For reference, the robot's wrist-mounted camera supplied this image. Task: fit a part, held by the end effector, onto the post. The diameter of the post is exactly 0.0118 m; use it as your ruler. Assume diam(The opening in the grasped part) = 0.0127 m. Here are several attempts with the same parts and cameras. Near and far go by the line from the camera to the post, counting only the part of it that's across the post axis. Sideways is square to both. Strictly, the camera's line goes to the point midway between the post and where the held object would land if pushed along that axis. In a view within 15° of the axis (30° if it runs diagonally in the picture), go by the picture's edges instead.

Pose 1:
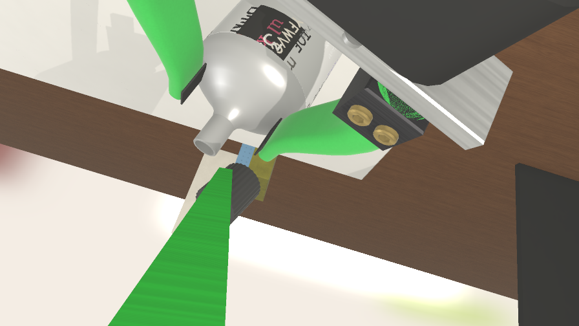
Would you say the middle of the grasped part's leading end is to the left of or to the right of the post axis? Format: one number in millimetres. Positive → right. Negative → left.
21.7

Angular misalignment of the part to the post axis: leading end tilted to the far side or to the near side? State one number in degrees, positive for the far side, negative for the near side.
22

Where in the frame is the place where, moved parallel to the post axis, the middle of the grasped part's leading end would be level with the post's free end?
(249, 169)

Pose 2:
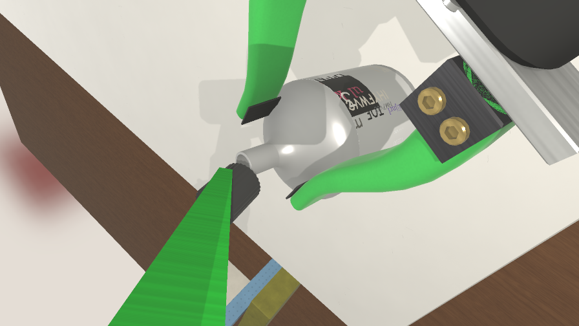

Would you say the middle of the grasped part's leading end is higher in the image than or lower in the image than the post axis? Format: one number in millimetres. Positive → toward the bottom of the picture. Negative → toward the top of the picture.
6.4

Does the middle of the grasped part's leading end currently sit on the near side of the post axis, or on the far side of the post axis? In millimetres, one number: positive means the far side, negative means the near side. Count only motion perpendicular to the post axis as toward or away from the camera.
-0.1

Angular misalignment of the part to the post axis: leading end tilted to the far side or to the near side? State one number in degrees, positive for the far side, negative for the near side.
15

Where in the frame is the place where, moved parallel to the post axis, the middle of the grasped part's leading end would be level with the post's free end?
(248, 178)

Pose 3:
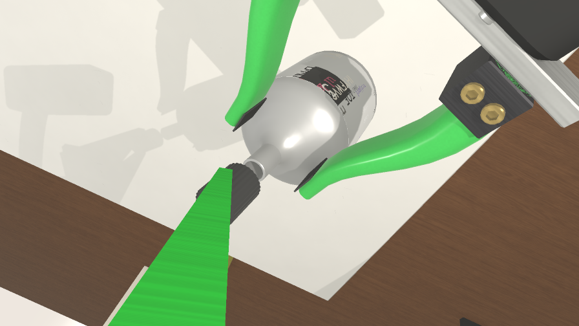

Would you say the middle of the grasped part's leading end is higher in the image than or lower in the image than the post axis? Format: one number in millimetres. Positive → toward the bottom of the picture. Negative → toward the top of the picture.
0.0

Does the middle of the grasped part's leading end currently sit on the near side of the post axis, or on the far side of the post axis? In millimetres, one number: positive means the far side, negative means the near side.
0.0

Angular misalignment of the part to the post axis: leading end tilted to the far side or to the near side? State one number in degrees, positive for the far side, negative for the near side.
0

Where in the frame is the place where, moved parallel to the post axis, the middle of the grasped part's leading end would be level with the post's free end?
(253, 170)

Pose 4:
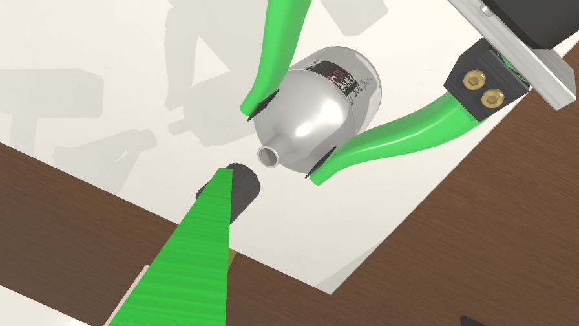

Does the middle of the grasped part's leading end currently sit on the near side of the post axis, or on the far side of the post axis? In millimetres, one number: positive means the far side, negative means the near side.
0.0

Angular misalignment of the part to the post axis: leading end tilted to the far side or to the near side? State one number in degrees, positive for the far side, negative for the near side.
0

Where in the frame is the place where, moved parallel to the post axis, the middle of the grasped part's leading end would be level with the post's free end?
(267, 157)

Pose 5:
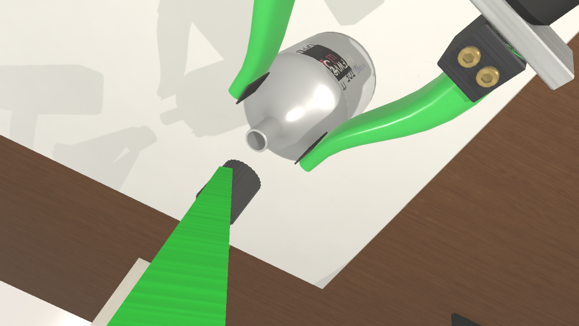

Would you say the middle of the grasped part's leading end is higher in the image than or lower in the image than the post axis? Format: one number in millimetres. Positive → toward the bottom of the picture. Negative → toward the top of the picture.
7.7

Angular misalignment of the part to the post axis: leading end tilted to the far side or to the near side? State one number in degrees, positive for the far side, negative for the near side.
-11

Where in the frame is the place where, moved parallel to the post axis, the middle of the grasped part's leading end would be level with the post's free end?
(265, 154)

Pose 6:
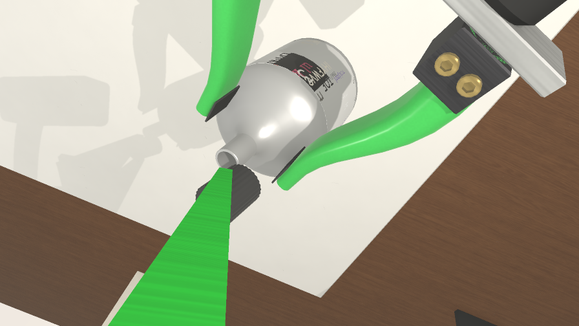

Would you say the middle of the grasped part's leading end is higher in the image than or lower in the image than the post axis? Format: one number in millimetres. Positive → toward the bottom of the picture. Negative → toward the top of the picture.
11.4

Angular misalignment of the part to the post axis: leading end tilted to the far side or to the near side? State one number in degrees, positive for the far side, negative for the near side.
0

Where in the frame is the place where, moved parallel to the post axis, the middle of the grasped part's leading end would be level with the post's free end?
(244, 181)

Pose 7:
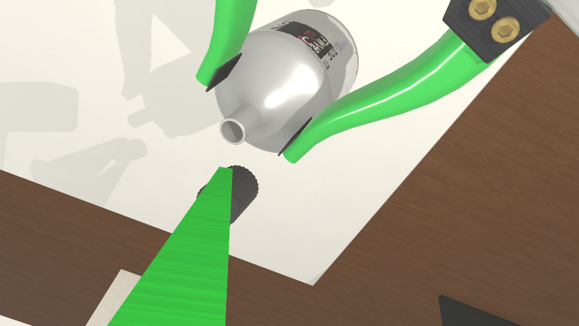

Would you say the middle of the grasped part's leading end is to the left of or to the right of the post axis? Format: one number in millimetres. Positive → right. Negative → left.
17.2

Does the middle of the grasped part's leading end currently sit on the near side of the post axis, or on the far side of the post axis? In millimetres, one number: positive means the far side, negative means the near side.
17.2

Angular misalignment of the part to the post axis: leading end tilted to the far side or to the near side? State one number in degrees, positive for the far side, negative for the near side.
8

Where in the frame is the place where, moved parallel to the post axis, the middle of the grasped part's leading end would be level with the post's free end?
(241, 182)

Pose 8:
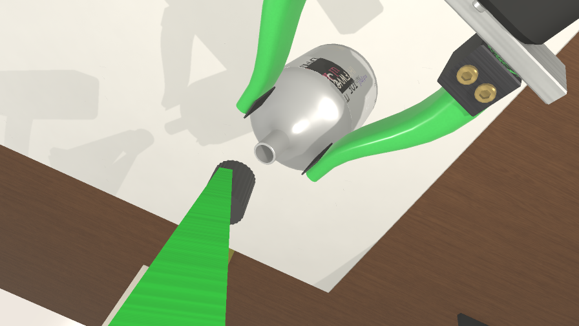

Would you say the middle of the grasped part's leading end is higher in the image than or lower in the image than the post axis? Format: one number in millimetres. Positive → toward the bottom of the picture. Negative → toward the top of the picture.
-1.4

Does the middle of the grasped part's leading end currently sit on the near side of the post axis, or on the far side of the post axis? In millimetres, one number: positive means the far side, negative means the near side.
0.8

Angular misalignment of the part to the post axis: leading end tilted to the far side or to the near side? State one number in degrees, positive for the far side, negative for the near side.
7

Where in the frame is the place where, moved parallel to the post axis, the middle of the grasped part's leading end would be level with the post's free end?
(261, 152)
